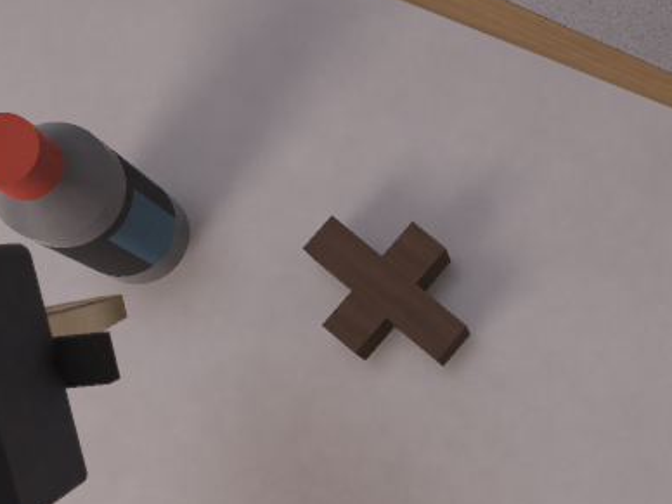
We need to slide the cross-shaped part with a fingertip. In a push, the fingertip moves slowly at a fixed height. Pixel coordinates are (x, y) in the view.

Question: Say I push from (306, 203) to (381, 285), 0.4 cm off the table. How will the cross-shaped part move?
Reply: It slides along with almost no turn.
